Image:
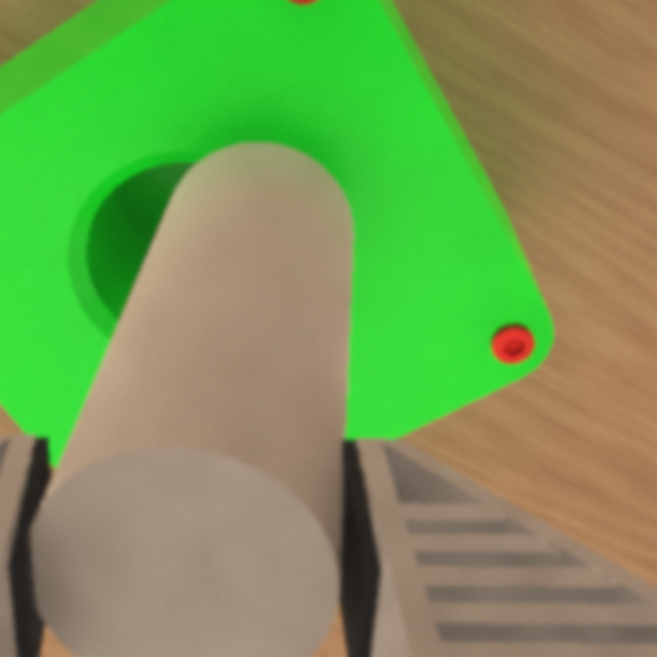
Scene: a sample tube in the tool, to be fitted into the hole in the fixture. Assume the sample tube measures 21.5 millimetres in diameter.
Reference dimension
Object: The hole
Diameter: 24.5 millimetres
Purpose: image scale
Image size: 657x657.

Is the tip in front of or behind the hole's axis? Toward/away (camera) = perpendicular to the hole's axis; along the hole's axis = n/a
in front
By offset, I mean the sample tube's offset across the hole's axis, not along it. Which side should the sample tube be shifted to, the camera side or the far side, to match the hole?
The far side, 7 mm.
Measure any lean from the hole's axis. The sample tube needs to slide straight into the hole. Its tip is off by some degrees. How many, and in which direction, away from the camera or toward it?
3 degrees, away from the camera.
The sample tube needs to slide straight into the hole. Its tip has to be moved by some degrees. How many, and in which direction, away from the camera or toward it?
3 degrees, toward the camera.
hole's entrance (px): [184, 265]
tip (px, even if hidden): [259, 232]
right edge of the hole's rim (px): [285, 271]
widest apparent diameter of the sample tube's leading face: 168 px
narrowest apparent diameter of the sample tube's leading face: 159 px
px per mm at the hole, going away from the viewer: 7.5
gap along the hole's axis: 5 mm
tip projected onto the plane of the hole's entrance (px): [259, 215]
